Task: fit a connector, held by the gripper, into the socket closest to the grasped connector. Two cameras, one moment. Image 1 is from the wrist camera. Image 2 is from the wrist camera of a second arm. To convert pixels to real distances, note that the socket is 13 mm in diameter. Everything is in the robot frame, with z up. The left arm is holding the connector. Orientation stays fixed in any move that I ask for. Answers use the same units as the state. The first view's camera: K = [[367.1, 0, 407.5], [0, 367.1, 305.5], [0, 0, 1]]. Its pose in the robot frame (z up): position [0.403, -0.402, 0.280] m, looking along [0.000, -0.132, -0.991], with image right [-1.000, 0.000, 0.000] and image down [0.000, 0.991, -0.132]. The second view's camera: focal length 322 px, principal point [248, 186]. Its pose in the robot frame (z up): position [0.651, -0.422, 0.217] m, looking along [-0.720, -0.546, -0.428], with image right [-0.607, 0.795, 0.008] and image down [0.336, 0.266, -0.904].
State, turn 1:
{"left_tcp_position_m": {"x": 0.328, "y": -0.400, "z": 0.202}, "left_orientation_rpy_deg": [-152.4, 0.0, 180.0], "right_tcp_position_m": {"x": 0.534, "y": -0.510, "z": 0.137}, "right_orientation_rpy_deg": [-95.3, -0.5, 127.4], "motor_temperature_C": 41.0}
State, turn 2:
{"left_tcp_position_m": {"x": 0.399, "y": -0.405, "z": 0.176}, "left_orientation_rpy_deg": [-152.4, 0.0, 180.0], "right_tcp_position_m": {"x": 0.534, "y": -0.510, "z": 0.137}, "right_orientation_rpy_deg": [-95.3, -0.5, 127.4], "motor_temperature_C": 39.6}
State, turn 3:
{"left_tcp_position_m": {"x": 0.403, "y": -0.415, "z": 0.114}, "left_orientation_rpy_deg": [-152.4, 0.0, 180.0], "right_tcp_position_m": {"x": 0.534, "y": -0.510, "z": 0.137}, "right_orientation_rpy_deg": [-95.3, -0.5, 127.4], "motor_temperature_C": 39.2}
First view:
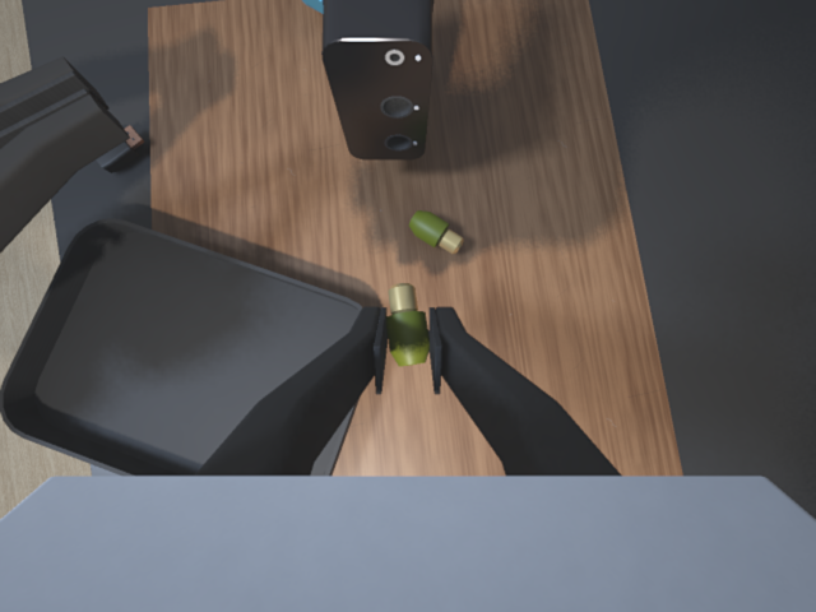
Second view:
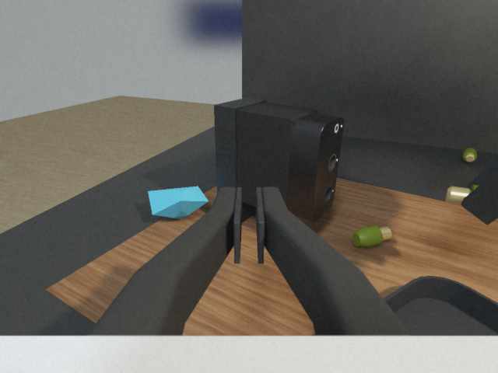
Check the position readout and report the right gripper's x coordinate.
0.534
